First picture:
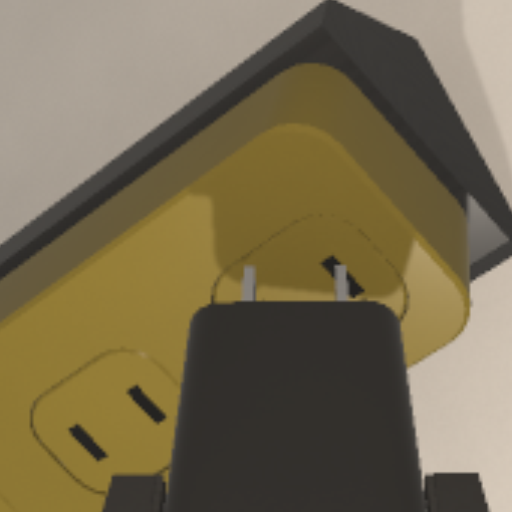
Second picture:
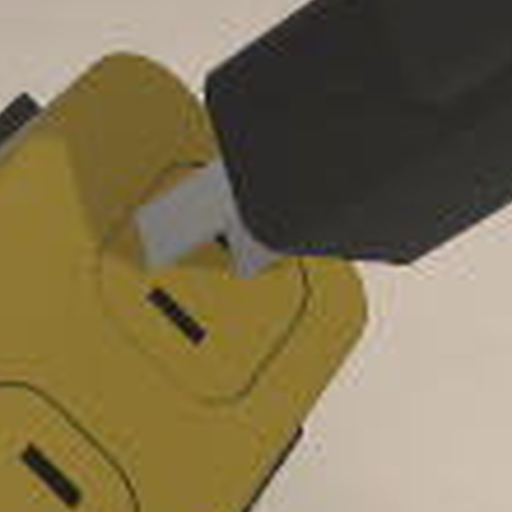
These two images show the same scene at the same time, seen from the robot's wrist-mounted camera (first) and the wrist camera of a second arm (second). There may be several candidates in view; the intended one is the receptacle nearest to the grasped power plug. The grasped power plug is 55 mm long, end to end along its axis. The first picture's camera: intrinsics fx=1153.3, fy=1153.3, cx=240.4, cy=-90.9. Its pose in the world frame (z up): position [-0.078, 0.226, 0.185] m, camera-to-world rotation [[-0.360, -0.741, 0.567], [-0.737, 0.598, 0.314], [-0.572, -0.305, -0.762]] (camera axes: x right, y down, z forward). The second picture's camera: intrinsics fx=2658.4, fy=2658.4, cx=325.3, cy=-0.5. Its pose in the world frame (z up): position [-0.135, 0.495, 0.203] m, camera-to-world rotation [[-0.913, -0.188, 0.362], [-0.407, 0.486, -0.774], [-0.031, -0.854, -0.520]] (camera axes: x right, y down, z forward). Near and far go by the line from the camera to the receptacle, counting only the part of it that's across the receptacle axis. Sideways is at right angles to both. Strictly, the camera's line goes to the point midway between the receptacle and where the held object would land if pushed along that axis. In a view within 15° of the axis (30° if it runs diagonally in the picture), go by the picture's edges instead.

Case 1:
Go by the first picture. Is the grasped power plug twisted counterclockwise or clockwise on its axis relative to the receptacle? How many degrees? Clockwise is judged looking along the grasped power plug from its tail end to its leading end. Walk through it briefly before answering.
Across its leading end, its midline runs from [245, 284] to [346, 283]
Matched to the receptacle, that would run from [257, 311] to [334, 255]
So it's rolled about 39° clockwise
So: 39 degrees clockwise
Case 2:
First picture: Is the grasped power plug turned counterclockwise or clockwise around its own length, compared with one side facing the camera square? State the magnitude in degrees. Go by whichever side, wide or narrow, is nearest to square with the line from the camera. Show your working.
Across its leading end, its midline runs from [245, 284] to [346, 283]
Square to the camera, that would run from [245, 283] to [346, 284]
So it's rolled about 2° counterclockwise
So: 2 degrees counterclockwise
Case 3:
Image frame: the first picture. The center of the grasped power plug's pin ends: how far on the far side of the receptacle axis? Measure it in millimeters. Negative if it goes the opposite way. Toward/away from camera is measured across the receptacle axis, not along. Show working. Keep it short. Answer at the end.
The first picture: leading end at [295, 283], receptacle at [308, 299]
The second picture: leading end at [190, 248], receptacle at [204, 279]
Let g be the gap along the axis, d the offset away from the first picture's camera, and s the offset to the right in the first picture
s ≈ -2.2 mm
In the first picture it looks -1.6 mm out along the axis: 0.59 g + 0.81 d + 0.01 s = -1.6
In the second picture it looks 0.7 mm out along the axis: 0.71 g - 0.45 d + 0.54 s = 0.7
Solving: g = 1.0 mm, d = -2.7 mm
So: -2.7
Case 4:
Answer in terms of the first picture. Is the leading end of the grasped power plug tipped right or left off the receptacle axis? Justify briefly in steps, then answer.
Leading end at [295, 283]
30 mm back along its center line: [296, 437]
If it were straight, that would be at [262, 436]
The difference has a component of 32.7 px right
At about 8.71 px/mm, that's 32.7 / 8.71 = 3.8 mm
Its tail end leans asin(3.8 / 30) = 7° that way, so its leading end points left
So: left
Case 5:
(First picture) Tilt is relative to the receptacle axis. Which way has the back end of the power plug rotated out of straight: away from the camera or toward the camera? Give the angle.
Toward the camera, 2°
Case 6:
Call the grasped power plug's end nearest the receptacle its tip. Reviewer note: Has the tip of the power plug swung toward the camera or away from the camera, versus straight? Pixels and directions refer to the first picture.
The tip has swung 2° away from the camera.
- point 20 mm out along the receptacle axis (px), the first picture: [289, 395]
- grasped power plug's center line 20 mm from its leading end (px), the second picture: [325, 159]
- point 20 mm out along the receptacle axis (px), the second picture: [322, 192]
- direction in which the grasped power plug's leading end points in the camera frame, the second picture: [-0.69, 0.48, 0.54]
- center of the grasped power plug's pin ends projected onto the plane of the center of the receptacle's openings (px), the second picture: [184, 252]
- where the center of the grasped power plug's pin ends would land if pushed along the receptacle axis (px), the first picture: [296, 279]
